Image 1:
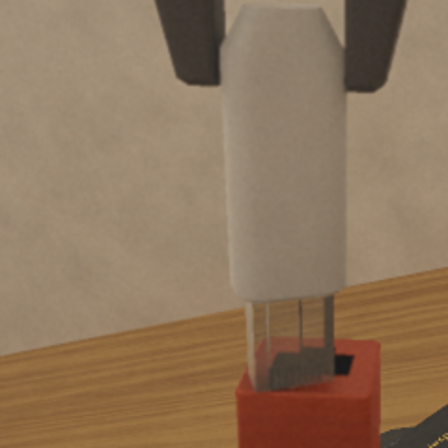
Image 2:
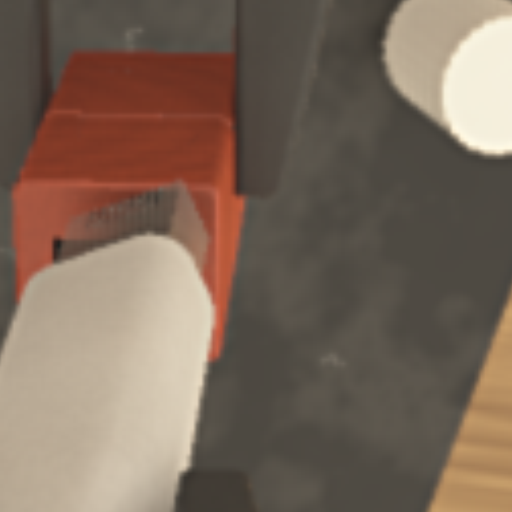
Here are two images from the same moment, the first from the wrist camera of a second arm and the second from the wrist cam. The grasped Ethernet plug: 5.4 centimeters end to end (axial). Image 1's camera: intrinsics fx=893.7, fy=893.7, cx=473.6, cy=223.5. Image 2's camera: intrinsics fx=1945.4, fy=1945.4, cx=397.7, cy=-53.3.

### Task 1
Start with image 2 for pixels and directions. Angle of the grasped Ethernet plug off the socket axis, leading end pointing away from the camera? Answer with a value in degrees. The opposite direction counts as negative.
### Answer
0
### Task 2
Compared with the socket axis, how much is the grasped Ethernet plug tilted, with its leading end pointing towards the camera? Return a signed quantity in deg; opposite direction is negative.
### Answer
0
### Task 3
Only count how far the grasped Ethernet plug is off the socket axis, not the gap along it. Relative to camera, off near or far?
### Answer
Near
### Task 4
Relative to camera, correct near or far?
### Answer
Far
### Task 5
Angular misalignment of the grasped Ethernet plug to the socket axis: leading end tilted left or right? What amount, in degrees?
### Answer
0°
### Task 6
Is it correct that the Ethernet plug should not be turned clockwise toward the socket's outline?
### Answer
No
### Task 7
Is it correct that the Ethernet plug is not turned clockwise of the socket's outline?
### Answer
Yes
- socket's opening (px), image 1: (312, 363)
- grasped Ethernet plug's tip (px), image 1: (291, 378)
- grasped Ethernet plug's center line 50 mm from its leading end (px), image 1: (283, 40)
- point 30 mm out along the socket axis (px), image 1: (309, 177)
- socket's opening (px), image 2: (117, 274)
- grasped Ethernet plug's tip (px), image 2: (140, 227)
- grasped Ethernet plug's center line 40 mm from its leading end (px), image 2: (75, 467)
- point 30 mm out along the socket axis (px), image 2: (68, 449)
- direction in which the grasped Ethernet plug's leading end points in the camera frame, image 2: [0.00, -0.32, 0.95]
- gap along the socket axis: 0.2 mm
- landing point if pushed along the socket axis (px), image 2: (140, 226)
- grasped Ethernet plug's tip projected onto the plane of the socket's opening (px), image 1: (291, 379)
